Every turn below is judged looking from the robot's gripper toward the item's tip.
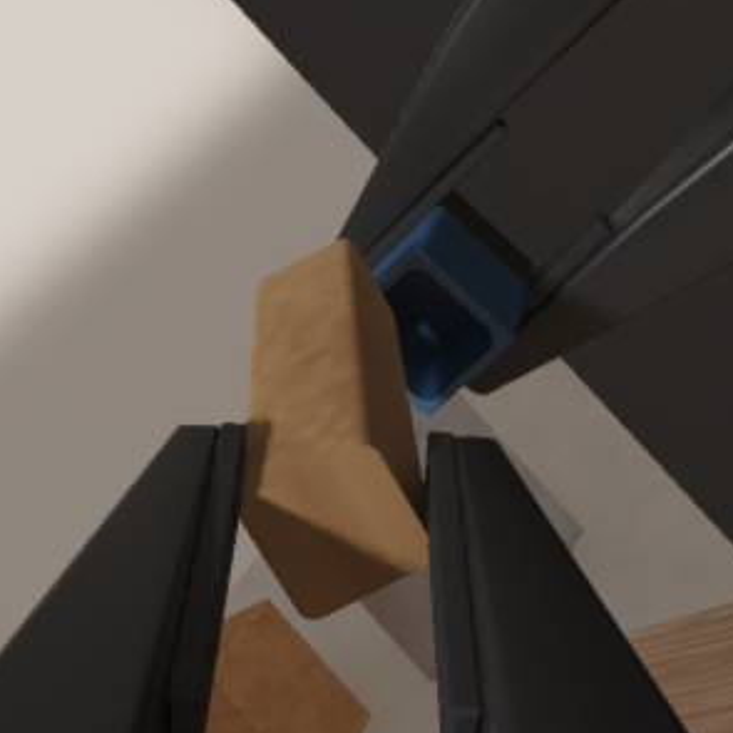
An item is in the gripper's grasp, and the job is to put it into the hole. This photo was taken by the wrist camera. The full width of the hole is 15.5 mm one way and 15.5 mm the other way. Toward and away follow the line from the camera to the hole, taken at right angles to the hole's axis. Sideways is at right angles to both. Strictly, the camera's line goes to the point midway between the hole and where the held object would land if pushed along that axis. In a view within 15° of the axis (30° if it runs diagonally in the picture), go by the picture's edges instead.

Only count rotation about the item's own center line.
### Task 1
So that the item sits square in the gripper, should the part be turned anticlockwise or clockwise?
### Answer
Clockwise
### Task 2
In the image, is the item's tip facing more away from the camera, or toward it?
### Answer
Away
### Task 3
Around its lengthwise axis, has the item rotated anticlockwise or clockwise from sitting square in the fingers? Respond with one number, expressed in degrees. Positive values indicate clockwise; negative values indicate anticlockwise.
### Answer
-30
